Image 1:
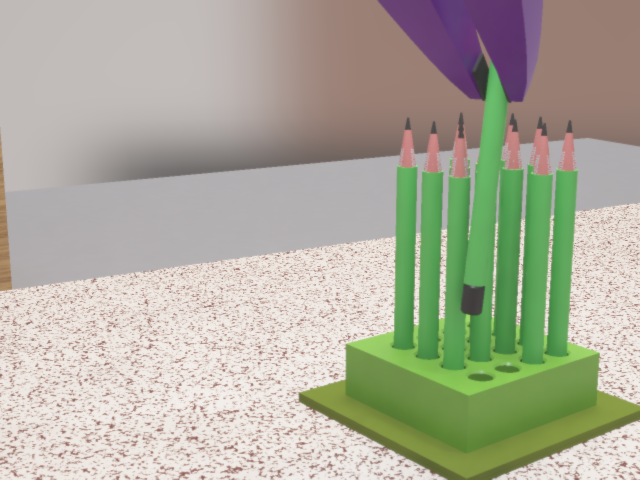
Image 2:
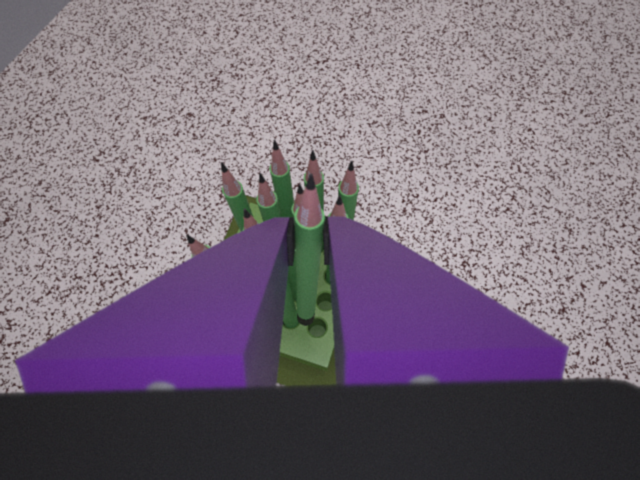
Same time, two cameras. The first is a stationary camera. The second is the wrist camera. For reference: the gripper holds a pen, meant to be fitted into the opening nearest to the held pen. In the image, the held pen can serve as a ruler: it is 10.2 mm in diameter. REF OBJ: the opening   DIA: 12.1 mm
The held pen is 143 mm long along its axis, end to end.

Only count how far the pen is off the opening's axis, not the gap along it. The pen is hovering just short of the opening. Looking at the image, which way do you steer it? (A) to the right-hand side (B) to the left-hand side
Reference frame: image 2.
A

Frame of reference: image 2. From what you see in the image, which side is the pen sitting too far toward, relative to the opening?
The left

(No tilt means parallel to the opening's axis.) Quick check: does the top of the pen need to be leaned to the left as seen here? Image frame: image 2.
Yes.

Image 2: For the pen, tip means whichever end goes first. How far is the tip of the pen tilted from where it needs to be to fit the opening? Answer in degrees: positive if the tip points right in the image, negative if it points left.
-3°

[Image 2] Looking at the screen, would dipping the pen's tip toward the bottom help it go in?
No

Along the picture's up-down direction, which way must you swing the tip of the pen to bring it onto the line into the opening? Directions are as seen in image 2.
Upward
